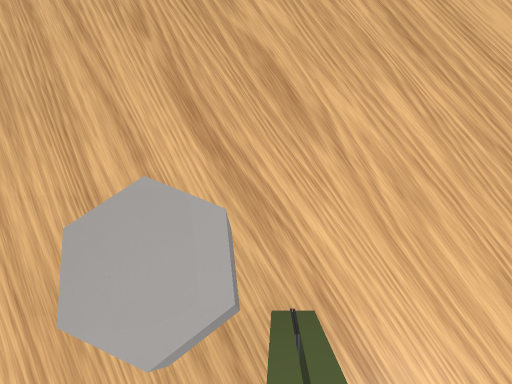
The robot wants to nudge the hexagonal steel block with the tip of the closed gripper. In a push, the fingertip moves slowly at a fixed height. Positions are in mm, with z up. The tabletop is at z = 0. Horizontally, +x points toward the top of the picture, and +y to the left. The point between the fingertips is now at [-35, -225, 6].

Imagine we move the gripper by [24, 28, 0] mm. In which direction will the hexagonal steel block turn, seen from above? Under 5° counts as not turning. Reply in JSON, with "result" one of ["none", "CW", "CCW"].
{"result": "CCW"}

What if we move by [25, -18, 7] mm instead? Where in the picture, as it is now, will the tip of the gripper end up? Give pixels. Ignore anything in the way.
[343, 247]

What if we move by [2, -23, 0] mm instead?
[359, 319]

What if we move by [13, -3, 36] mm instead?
[314, 266]
